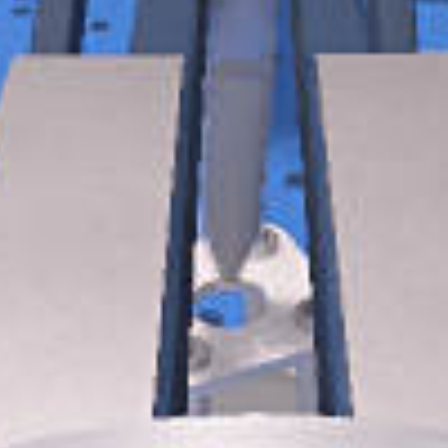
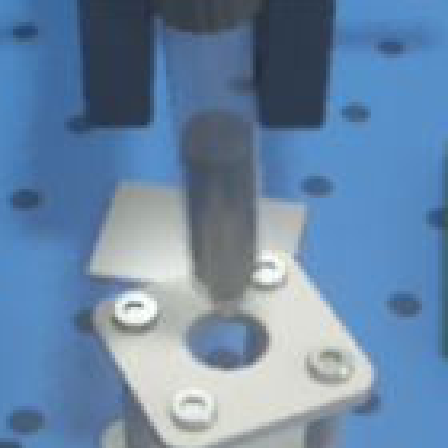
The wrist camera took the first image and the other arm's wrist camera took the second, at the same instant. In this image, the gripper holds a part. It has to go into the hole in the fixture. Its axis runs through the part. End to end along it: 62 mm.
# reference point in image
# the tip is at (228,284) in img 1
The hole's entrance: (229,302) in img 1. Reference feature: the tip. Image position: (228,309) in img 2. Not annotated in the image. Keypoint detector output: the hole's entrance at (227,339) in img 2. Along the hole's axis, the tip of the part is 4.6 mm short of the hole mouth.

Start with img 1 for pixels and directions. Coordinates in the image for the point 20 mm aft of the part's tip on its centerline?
(235,164)

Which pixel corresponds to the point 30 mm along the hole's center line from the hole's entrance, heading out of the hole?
(225,140)

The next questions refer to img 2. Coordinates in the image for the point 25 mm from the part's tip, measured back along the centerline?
(220,190)

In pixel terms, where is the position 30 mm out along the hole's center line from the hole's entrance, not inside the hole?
(232,168)

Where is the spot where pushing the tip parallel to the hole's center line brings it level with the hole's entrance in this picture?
(227,333)

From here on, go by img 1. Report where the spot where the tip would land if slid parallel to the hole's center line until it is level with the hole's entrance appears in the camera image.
(228,307)

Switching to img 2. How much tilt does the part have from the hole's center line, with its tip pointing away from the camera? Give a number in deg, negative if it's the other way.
10

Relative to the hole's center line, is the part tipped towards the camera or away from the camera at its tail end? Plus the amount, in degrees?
10 degrees towards

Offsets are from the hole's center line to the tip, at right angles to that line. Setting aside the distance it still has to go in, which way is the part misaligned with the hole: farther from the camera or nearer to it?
Farther

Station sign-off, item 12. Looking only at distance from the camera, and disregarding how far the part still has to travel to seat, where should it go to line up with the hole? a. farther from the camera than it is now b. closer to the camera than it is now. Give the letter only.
b

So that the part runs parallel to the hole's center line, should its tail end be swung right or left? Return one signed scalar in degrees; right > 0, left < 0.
3

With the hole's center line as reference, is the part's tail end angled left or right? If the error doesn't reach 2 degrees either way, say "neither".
left
